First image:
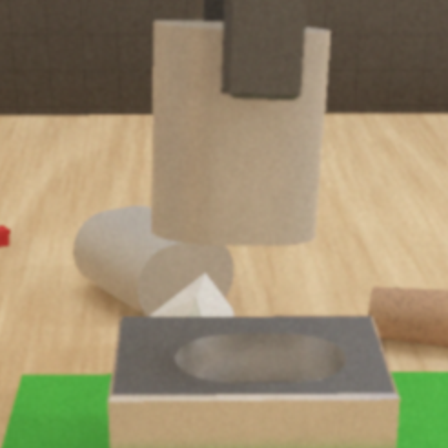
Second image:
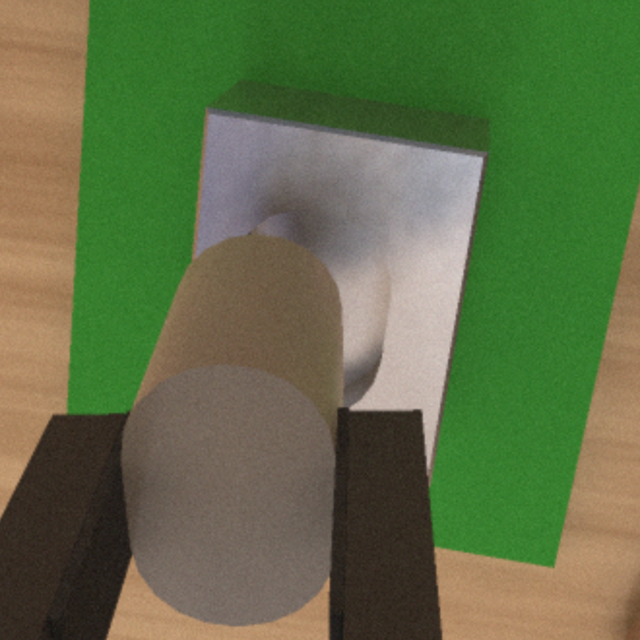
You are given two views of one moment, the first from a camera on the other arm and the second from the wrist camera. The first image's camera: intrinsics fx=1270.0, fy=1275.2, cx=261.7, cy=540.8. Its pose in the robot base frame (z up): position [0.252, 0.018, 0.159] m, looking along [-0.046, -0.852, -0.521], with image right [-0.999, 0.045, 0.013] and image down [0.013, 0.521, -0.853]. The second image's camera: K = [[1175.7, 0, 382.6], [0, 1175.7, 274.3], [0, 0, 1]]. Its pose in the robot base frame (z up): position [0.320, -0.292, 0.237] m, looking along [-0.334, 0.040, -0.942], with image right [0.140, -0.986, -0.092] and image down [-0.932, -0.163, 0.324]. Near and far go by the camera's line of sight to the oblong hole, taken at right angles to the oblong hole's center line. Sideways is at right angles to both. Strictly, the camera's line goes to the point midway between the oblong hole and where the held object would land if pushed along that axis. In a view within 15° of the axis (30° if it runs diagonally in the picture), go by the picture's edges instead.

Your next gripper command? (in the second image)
Tilt the gripped peg's rear end 7° to the left, pivoting on its leading end. Turn it 8° clockwise, as seen from its rear end. Move the gripped peg 5.0 mm to the right and 5.7 mm away from the viewer. Then push it straight in.
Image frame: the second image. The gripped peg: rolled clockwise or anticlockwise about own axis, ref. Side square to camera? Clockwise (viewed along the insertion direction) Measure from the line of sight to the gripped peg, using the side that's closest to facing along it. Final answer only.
Anticlockwise
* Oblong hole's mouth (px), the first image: [261, 357]
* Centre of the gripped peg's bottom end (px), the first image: [233, 233]
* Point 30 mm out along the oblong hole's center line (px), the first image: [262, 236]
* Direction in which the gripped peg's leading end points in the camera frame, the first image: [-0.05, 0.91, 0.42]
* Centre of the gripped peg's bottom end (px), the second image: [260, 346]
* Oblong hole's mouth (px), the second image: [306, 317]
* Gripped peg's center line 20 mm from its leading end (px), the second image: [249, 408]
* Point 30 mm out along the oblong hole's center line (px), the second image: [277, 384]
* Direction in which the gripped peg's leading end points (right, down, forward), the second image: [-0.01, -0.38, 0.92]
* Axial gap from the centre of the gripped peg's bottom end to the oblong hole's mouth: 31.9 mm
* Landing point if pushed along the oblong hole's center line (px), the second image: [293, 280]
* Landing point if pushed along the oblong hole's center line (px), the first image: [233, 362]
